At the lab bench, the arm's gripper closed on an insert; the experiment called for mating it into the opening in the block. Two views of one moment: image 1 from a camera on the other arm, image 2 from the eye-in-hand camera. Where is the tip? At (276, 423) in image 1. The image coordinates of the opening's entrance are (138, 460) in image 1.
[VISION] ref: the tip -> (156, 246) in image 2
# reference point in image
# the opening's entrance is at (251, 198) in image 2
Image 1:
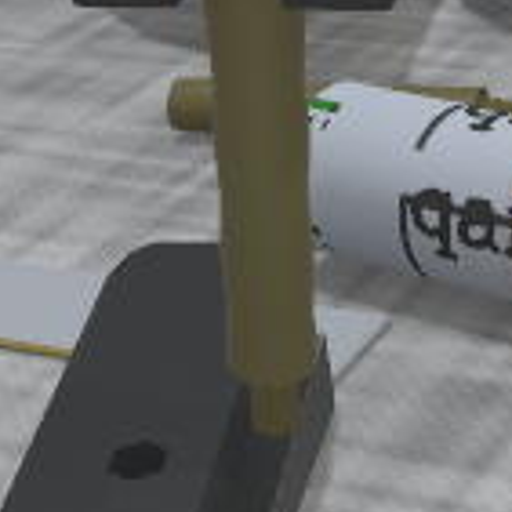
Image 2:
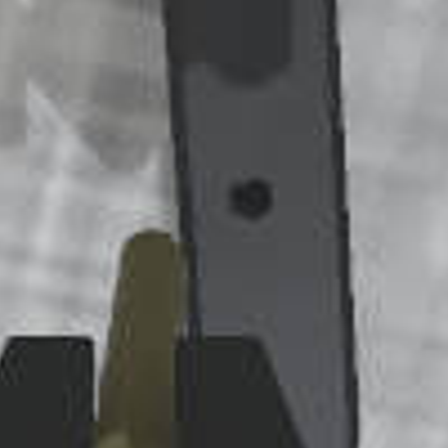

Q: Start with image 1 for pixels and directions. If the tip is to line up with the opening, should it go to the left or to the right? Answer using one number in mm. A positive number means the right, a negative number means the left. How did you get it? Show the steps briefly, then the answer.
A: Tip at (276, 423), opening at (138, 460)
Gap along the axis ≈ 0.4 mm
Pushed straight in, it lands at (277, 427)
Its miss has a component of 143.2 px to the right
Scale that way ≈ 13.28 px/mm
Offset = 143.2 / 13.28 = 10.8 mm
So: -10.8
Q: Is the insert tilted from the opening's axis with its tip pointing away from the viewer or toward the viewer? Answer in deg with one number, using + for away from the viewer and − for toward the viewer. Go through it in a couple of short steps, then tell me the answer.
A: If it were straight, the insert would be seen about 53° from end-on
It's seen about 59° from end-on
Its back end leans 59 - 53 = 6° away from the viewer, so its tip points toward the viewer
So: -6
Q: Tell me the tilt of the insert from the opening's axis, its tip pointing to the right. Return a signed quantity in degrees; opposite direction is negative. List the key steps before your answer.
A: Tip at (276, 423)
30 mm back along its center line: (256, 41)
If it were straight, that would be at (214, 64)
The difference has a component of 47.4 px to the right
At about 14.98 px/mm, that's 47.4 / 14.98 = 3.2 mm
Its back end leans asin(3.2 / 30) = 6° that way, so its tip points to the left
So: -6
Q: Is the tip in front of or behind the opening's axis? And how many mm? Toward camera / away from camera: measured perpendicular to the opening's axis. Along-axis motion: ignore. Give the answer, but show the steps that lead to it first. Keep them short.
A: Image 1: tip at (276, 423), opening at (138, 460)
Image 2: tip at (156, 246), opening at (251, 198)
Let g be the gap along the axis, d the offset away from image 1's camera, and s the offset to the right in image 1
s ≈ 10.8 mm
In image 1 it looks 0.4 mm out along the axis: 0.8 g + 0.6 d - 0.03 s = 0.4
In image 2 it looks 2.3 mm out along the axis: 0.25 g + 0.96 d + 0.15 s = 2.3
Solving: g = 0.5 mm, d = 0.6 mm
So: 0.6 mm behind
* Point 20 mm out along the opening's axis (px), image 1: (84, 234)
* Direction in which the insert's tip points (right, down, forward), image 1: [0.00, 0.84, 0.54]
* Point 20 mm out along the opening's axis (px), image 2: (265, 251)
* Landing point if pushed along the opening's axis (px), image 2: (156, 245)
